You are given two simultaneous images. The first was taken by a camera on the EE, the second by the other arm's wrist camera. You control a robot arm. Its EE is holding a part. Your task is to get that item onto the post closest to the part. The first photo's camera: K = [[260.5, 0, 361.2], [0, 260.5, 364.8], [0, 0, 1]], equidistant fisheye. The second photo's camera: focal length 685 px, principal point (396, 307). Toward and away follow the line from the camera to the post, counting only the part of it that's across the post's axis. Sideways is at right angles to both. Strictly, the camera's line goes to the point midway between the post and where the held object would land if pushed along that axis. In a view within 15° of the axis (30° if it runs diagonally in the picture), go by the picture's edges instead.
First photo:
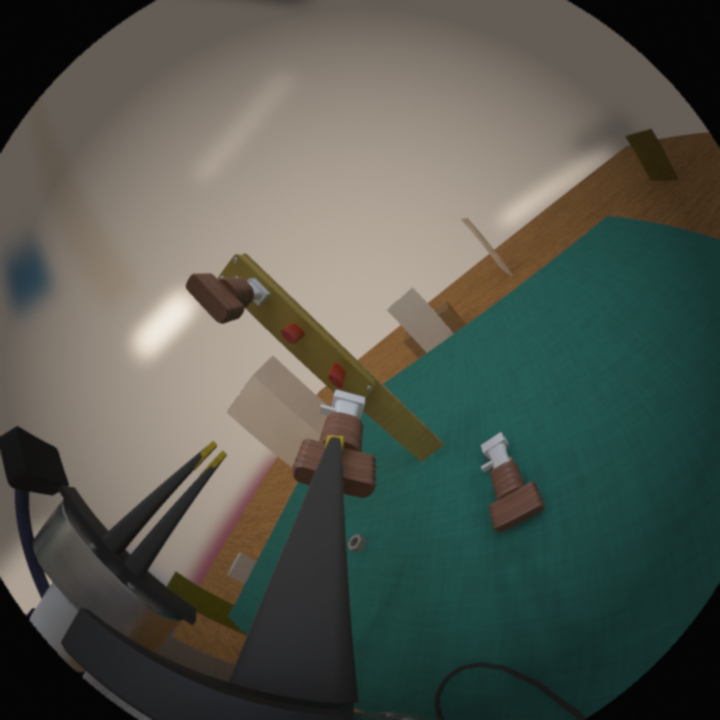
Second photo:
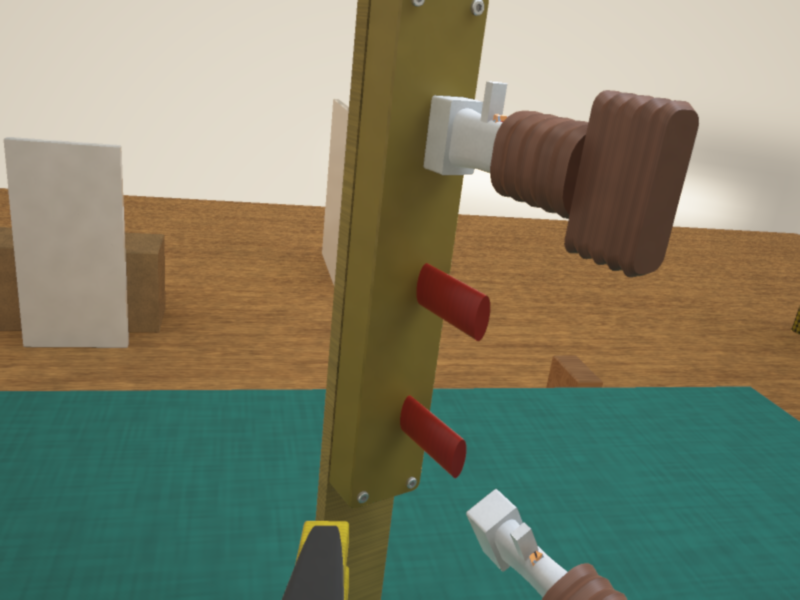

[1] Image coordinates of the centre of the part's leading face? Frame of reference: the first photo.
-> (348, 400)

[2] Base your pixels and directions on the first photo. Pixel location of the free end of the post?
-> (335, 381)

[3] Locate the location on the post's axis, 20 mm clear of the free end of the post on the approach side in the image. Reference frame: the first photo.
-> (332, 391)

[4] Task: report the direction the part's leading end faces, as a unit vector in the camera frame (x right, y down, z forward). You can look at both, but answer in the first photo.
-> [0.04, -0.34, 0.94]

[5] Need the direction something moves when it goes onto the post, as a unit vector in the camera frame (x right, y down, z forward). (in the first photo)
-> [0.02, -0.31, 0.95]

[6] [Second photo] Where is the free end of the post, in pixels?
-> (459, 459)

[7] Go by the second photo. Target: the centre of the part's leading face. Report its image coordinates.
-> (489, 520)

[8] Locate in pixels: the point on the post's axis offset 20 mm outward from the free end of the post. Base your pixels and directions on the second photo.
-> (495, 491)

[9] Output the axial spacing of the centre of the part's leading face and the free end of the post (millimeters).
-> 17.6

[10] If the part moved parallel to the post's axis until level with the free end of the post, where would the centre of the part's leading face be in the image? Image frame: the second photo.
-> (458, 491)

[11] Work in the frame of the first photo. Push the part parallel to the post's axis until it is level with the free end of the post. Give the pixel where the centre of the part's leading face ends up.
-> (349, 391)

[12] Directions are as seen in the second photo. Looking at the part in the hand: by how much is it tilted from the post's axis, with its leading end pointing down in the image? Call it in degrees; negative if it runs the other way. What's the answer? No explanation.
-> -2

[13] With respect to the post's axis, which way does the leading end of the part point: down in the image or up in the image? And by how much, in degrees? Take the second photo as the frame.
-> 2° up

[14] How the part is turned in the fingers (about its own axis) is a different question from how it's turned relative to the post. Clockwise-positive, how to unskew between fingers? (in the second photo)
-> -15°

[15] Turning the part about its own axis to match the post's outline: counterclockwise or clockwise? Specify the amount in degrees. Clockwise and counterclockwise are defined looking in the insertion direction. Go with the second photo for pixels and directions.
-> 30° clockwise

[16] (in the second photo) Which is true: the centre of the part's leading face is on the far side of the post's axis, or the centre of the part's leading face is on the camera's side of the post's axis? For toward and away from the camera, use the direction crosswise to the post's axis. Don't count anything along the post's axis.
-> far side

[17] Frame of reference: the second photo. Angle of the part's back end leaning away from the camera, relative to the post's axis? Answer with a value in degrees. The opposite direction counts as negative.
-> -1

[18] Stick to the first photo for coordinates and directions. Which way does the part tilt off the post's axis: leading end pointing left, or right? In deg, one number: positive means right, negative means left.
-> 1
